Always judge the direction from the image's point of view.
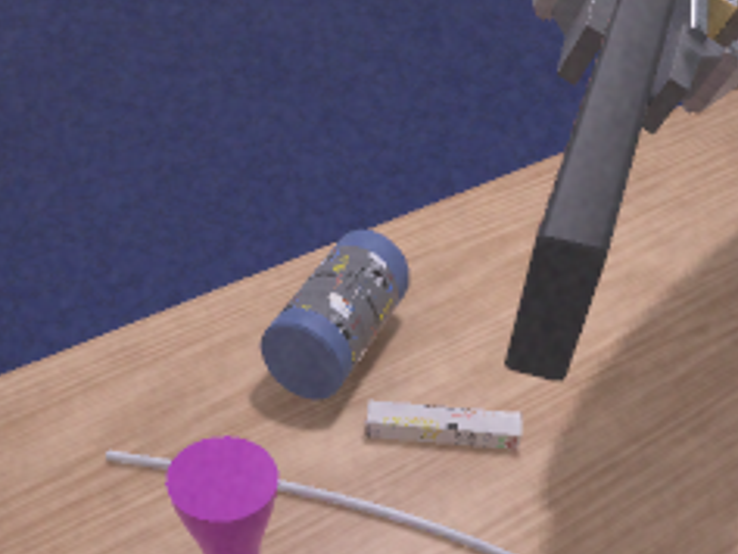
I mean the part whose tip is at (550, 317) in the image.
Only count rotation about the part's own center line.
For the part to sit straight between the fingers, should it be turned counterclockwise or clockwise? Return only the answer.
clockwise

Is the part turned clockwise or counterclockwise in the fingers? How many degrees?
20° counterclockwise
